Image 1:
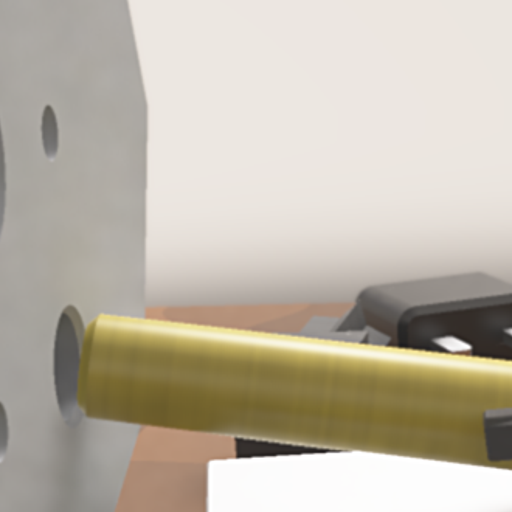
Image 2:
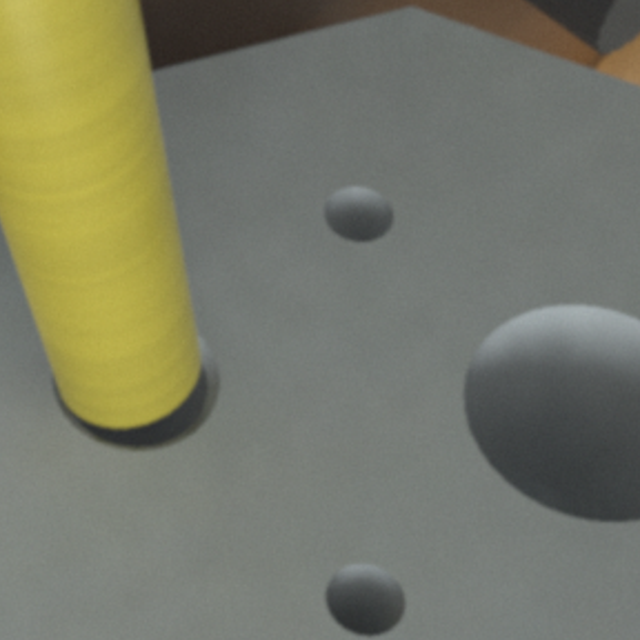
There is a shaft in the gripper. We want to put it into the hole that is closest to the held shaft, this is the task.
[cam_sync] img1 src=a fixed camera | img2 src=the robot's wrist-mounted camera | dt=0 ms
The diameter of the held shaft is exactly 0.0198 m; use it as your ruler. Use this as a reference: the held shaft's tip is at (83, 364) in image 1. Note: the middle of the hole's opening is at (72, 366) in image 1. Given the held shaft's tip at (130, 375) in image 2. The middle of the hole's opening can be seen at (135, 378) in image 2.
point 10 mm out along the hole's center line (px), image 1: (123, 365)
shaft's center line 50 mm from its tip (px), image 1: (352, 397)
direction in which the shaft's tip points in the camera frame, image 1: [-0.98, -0.12, 0.17]
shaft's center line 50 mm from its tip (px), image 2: (56, 91)
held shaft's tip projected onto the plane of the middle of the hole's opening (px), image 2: (129, 383)
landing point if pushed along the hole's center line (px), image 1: (73, 365)

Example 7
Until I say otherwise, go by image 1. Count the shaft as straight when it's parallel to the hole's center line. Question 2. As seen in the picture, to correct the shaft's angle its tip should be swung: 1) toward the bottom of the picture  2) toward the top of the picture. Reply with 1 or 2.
1

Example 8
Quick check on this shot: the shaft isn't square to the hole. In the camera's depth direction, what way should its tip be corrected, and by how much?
Away from the camera, 11°

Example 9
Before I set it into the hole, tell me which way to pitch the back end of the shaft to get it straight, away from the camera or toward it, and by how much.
Toward the camera by 11°

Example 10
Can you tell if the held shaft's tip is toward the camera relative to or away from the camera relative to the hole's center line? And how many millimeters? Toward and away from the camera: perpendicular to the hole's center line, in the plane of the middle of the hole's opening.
away, 1.2 mm

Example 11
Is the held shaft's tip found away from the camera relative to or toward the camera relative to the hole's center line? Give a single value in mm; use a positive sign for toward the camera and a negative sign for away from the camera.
-1.2
